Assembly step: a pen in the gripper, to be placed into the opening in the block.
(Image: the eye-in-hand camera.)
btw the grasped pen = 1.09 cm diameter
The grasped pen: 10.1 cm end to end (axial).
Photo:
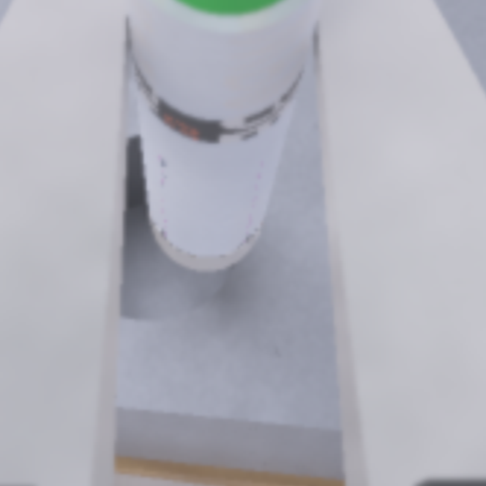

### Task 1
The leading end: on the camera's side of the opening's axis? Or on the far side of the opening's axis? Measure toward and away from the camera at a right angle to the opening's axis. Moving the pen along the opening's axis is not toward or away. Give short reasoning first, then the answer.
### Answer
Leading end at [206, 212], opening at [152, 223]
Gap along the axis ≈ 10.2 mm
Pushed straight in, it lands at [207, 243]
Its miss has a component of 25.5 px towards the camera
Scale that way ≈ 10.02 px/mm
Offset = 25.5 / 10.02 = 2.5 mm
=> Camera's side

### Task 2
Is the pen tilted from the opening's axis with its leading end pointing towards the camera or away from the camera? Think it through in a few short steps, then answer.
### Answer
If it were straight, the pen would be seen about 17° from end-on
It's seen about 9° from end-on
Its rear end leans 17 - 9 = 8° towards the camera, so its leading end points away from the camera
=> Away

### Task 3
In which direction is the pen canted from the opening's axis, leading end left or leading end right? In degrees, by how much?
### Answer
Left, 1°

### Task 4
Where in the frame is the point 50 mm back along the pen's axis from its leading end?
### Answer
[216, 83]

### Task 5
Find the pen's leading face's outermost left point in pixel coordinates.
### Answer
[160, 217]

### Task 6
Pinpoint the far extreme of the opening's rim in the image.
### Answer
[144, 133]

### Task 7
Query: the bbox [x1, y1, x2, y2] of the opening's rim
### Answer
[60, 133, 243, 321]

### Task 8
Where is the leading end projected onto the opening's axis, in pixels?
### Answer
[147, 192]
